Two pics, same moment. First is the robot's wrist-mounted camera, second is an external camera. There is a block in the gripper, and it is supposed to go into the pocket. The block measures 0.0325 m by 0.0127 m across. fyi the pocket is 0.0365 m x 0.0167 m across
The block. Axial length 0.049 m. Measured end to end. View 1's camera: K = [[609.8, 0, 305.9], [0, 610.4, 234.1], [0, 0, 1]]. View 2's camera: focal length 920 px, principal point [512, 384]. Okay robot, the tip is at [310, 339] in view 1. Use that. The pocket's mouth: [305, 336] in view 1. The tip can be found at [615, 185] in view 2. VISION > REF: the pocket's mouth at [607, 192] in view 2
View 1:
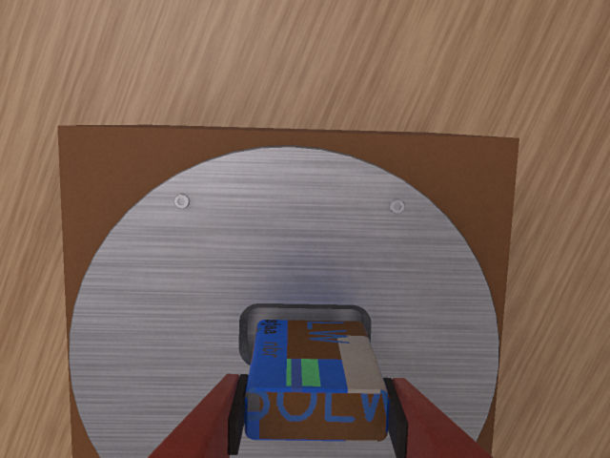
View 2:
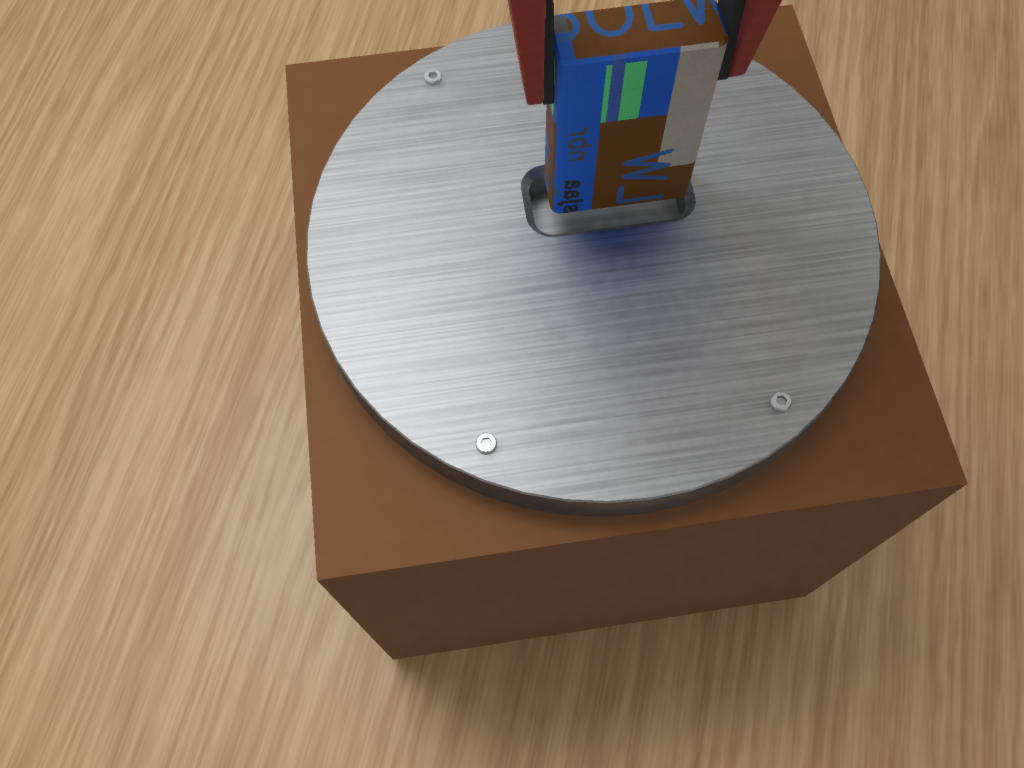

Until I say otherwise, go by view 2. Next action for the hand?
Shift the block 1.5 mm left. Then guide it straight in.
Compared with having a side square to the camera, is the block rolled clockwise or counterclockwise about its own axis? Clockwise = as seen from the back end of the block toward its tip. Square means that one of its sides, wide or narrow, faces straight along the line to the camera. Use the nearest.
counterclockwise
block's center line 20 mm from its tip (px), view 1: [312, 365]
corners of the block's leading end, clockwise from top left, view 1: [259, 320], [362, 322], [361, 358], [258, 356]
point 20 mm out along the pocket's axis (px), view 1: [307, 361]
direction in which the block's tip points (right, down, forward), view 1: [-0.02, -0.18, 0.98]
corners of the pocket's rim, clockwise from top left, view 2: [526, 173], [675, 155], [690, 212], [537, 232]
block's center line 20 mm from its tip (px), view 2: [623, 129]
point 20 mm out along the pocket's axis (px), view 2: [615, 138]
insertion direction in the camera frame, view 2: [0.01, 0.41, 0.91]
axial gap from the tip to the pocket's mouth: 2.7 mm
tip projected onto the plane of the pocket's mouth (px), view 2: [614, 192]
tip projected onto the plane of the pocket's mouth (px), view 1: [310, 336]
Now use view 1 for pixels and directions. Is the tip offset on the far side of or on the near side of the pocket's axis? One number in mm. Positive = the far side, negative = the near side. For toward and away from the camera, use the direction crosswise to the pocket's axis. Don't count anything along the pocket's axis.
+0.2
